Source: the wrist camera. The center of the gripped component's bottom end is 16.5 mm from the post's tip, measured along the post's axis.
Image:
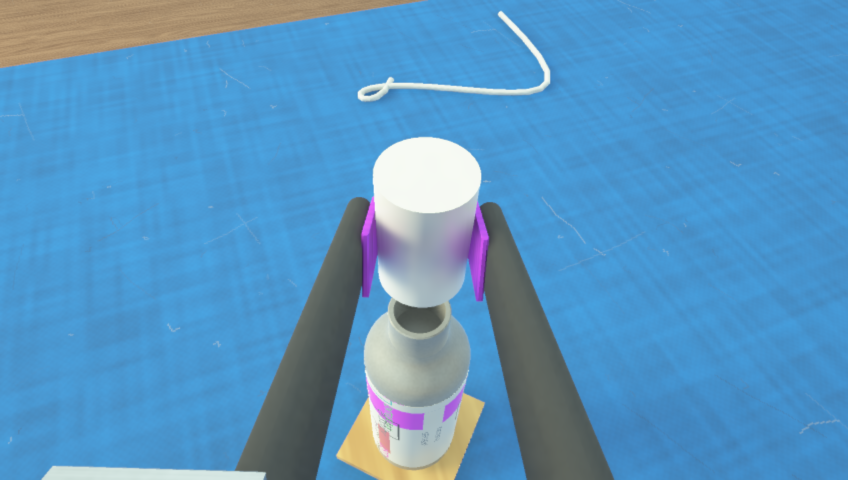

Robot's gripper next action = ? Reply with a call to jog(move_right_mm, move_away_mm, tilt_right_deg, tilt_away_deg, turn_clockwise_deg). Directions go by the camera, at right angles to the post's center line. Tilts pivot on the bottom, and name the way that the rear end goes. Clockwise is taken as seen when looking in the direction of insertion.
jog(0.0, 0.0, 0, 0, 0)
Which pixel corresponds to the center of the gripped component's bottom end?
(421, 271)
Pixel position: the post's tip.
(419, 310)
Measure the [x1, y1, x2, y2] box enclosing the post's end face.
[387, 283, 451, 338]
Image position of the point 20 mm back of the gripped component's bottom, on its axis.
(425, 210)
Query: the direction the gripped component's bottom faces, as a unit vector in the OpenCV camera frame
[-0.03, 0.63, 0.78]
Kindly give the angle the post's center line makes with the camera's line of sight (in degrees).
31 degrees
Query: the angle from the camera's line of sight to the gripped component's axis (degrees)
35 degrees
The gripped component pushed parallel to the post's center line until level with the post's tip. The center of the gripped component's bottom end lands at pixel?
(419, 310)
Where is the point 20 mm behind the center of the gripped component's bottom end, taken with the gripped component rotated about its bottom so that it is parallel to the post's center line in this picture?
(425, 210)
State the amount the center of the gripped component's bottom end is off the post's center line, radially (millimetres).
0 mm
